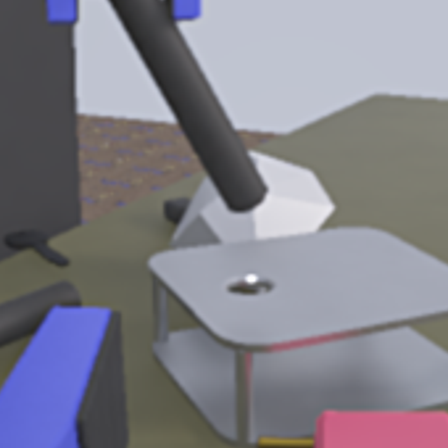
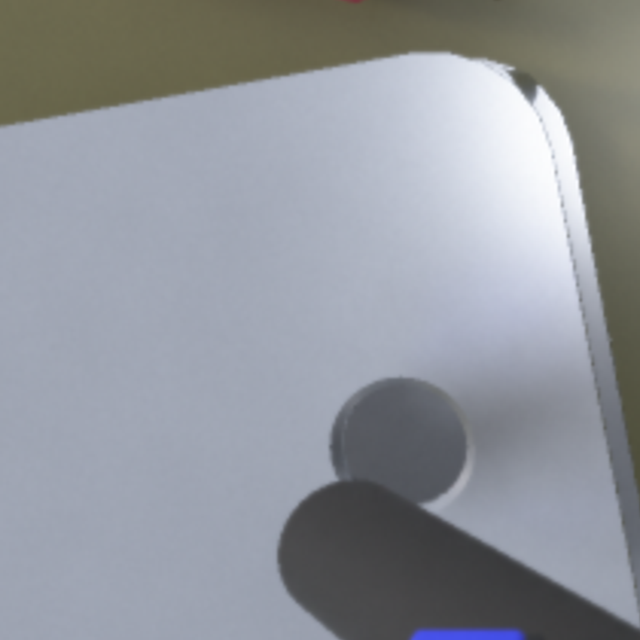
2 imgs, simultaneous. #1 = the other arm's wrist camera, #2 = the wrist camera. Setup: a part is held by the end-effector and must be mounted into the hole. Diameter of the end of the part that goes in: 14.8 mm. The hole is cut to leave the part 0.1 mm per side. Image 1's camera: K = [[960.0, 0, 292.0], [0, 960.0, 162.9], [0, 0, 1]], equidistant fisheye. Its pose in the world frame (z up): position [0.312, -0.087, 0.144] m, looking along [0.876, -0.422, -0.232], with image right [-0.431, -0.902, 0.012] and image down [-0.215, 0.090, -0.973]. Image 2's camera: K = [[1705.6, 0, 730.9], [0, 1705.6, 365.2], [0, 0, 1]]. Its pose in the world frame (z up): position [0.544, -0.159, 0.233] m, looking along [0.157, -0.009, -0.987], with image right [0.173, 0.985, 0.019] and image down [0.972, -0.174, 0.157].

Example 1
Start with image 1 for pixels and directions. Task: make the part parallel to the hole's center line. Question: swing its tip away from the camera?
No

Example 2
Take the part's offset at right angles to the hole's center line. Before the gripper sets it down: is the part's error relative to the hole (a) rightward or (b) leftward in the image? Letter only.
a

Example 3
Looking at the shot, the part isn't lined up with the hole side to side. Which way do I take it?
Left

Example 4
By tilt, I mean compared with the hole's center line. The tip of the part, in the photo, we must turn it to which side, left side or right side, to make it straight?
left

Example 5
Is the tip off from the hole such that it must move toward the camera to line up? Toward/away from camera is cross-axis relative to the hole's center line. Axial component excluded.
Yes
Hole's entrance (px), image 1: [248, 285]
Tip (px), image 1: [250, 204]
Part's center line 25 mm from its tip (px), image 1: [213, 138]
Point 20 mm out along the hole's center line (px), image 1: [248, 225]
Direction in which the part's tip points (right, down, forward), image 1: [0.45, 0.82, 0.35]
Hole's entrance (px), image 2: [402, 448]
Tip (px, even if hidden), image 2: [343, 546]
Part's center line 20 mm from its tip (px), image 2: [407, 590]
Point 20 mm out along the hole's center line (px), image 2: [370, 486]
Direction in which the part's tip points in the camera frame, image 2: [-0.50, -0.12, 0.86]
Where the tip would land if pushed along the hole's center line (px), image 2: [388, 489]
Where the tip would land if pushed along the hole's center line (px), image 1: [250, 279]

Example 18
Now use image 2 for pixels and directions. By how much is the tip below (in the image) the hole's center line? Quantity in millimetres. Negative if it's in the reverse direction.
5.0

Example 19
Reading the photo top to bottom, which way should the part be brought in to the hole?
Toward the top
